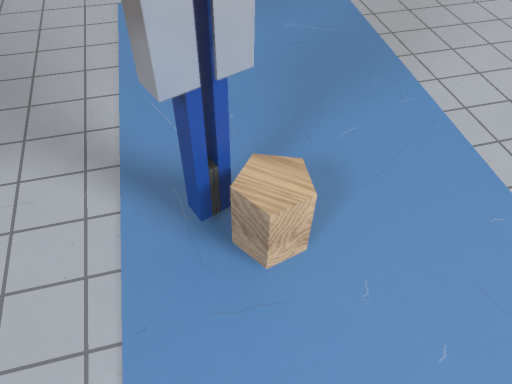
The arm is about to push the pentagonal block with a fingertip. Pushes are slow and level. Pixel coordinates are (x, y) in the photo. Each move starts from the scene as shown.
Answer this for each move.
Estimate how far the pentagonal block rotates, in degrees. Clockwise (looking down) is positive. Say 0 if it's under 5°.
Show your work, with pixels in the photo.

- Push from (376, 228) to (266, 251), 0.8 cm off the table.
Center of mass: (272, 210)
Looking along the push, its line passes 1.3 cm left of the center of mass.
Pushing on the left turns it clockwise.
Answer: 60

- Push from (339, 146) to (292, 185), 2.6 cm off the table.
Center of mass: (272, 210)
The line of the push goes through the center of mass.
That leaves almost no lever to turn it.
Answer: 0

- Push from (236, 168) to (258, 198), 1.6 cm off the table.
Center of mass: (272, 210)
The line of the push goes through the center of mass.
That leaves almost no lever to turn it.
Answer: 0

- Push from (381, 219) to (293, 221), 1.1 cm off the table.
Center of mass: (272, 210)
The line of the push goes through the center of mass.
That leaves almost no lever to turn it.
Answer: 0
